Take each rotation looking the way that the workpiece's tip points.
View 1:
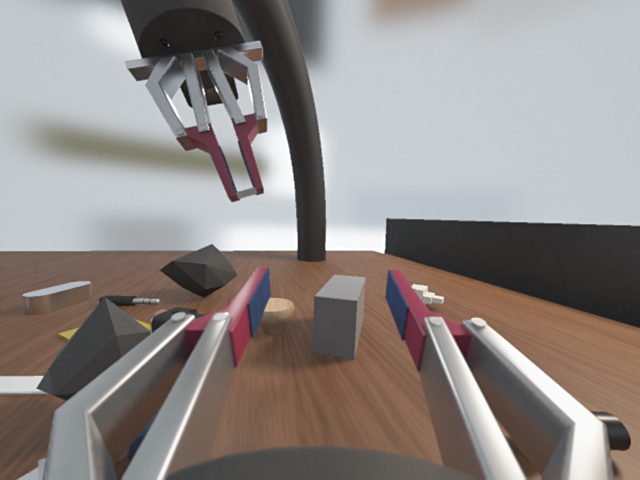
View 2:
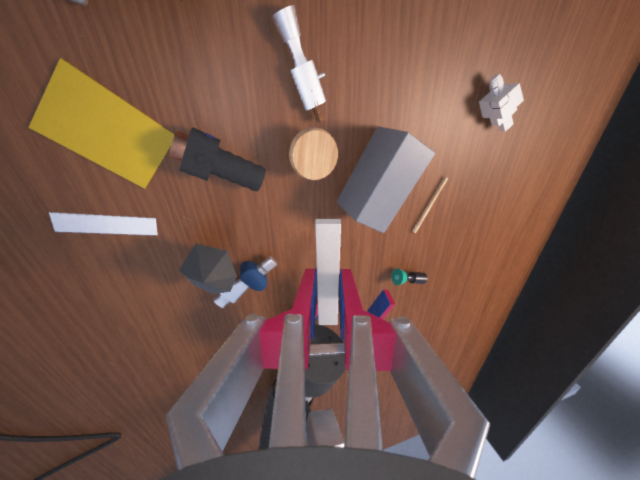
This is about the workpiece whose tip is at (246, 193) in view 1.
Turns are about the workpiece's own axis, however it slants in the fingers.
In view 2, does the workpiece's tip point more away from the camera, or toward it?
Away
